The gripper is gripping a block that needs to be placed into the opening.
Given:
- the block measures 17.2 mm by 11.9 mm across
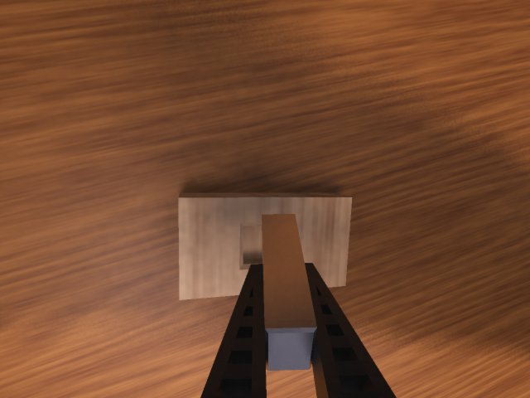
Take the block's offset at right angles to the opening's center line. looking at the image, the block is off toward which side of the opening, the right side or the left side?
the right side

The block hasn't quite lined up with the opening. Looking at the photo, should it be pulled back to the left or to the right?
It should be pulled back to the left.

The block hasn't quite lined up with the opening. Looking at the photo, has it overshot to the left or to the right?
It has overshot to the right.

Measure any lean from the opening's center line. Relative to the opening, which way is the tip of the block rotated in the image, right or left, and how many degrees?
Right, 11.4 degrees

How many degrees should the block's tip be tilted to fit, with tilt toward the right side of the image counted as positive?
-11.4°

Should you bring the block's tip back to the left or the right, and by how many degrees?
The left, 11.4°

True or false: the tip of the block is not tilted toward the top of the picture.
False

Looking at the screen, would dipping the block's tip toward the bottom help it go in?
Yes

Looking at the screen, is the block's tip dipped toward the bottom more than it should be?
No

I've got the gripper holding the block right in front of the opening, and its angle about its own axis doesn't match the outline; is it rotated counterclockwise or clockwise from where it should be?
It's rotated 5.3° counterclockwise from where it should be.

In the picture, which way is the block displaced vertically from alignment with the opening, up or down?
Up

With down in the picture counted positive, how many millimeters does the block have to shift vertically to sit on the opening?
12.7 mm

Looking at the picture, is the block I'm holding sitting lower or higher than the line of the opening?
higher
